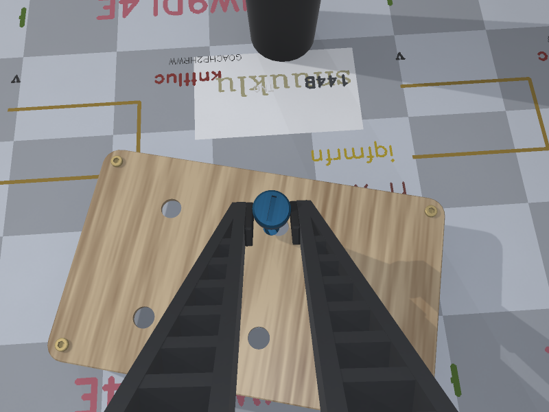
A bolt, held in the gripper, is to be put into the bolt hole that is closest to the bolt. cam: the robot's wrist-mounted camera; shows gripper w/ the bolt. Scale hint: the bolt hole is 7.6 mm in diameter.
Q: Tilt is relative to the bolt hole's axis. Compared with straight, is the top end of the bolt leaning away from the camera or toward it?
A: Toward

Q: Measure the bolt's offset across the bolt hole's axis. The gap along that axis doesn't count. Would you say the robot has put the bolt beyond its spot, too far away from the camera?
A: No

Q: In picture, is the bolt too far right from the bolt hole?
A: No

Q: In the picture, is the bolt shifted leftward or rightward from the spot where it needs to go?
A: It's shifted leftward.
